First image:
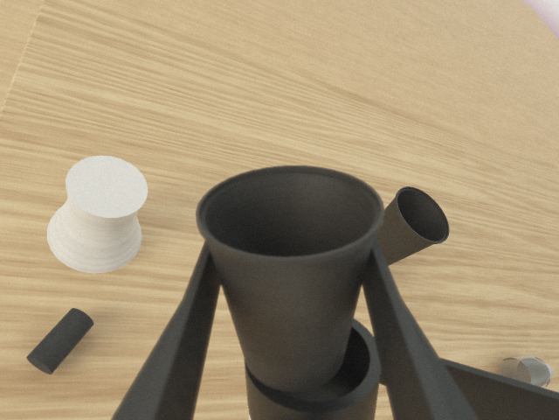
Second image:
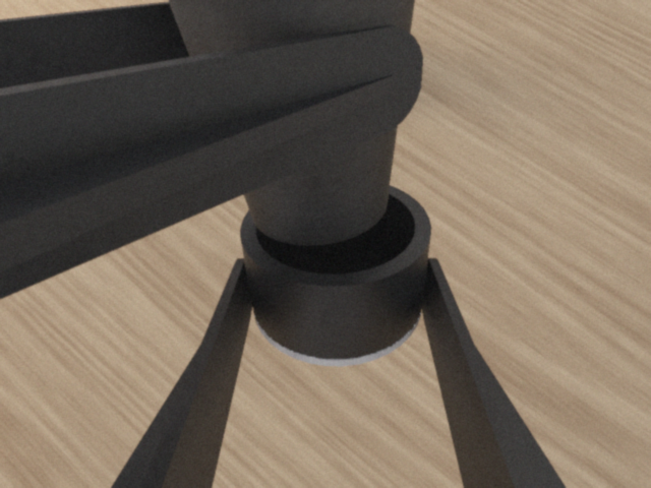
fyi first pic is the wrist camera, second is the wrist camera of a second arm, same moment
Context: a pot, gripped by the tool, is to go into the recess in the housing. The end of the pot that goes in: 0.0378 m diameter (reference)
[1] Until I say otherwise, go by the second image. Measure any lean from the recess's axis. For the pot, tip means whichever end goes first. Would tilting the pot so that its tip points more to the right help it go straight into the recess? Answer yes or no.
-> no
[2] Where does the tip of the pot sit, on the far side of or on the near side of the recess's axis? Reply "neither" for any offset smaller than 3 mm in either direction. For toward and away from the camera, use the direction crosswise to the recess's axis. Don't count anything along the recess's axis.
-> far side
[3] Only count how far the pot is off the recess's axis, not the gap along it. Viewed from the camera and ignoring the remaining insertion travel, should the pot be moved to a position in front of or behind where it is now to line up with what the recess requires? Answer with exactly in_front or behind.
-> in_front
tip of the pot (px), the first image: (293, 347)
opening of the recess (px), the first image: (312, 351)
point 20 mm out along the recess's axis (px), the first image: (313, 310)
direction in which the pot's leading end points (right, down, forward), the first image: [0.04, 0.87, 0.50]
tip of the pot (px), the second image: (319, 203)
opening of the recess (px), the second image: (335, 222)
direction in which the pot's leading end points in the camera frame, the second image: [0.09, 0.79, 0.61]
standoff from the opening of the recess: 0.003 m
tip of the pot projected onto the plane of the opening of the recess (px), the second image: (319, 212)
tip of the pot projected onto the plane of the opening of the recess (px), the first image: (293, 352)
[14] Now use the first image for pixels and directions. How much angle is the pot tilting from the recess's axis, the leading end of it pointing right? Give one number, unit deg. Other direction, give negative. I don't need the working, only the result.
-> +1.1
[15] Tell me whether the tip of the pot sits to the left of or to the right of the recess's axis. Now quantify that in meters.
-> 0.007 m left
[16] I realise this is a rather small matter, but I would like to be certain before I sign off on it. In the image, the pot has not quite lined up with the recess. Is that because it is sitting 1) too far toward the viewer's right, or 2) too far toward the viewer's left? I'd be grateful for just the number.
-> 2
